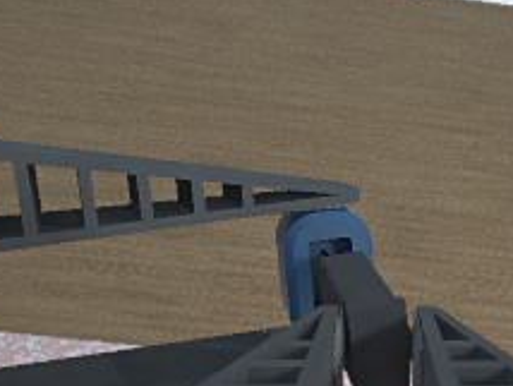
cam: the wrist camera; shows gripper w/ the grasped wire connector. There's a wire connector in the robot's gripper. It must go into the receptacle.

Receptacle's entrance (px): [333, 276]
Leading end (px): [344, 291]
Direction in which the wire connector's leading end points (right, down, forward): [-0.27, -0.34, 0.90]
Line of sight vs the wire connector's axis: 26°
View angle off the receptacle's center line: 18°
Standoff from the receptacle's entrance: 0.011 m
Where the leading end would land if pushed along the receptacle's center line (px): [333, 276]
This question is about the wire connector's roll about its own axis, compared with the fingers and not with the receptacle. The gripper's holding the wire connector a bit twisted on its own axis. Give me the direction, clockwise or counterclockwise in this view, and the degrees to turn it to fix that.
Clockwise, 4°
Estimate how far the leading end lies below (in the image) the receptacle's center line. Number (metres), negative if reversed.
0.000
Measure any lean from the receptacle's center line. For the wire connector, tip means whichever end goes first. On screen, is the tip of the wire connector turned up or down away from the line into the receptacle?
up
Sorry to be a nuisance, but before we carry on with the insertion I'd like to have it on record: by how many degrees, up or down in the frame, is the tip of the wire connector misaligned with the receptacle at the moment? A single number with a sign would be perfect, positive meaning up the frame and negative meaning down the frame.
+8°
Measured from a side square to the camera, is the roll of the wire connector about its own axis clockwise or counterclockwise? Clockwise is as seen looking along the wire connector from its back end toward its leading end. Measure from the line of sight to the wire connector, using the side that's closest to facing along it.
Clockwise
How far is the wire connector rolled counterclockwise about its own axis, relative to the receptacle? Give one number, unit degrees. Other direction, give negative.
2
